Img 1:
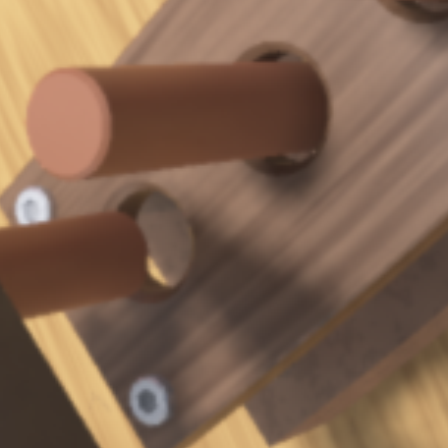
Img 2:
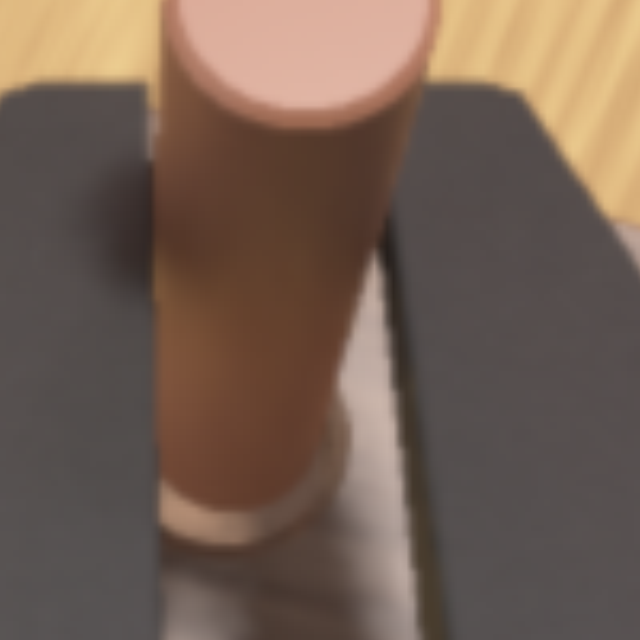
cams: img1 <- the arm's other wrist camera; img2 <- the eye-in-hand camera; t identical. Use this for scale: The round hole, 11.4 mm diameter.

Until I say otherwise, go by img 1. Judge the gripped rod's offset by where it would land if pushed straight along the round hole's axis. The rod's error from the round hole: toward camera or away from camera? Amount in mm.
Toward camera, 0.6 mm.
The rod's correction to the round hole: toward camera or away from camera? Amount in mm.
Away from camera, 0.6 mm.
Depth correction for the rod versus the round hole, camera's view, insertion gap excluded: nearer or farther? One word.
farther
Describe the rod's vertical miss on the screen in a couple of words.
Too far down
